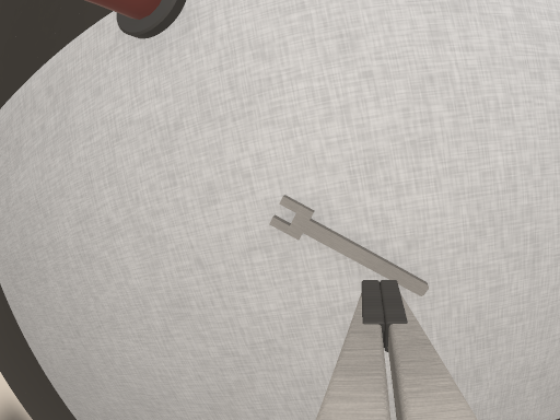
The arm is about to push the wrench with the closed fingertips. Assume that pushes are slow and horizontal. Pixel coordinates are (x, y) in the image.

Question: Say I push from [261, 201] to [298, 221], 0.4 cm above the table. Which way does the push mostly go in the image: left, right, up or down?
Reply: right

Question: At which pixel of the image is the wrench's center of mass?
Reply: [347, 247]

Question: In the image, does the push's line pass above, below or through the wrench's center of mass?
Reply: Through it

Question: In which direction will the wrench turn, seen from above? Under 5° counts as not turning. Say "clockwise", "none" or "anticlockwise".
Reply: none
